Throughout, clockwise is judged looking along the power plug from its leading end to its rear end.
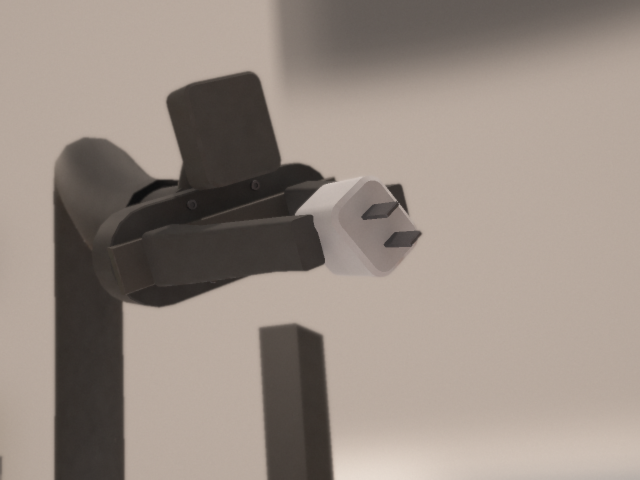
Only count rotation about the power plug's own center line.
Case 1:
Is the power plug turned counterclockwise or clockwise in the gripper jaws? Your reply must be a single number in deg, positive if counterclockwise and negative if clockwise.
25

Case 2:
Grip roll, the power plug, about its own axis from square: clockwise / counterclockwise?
counterclockwise
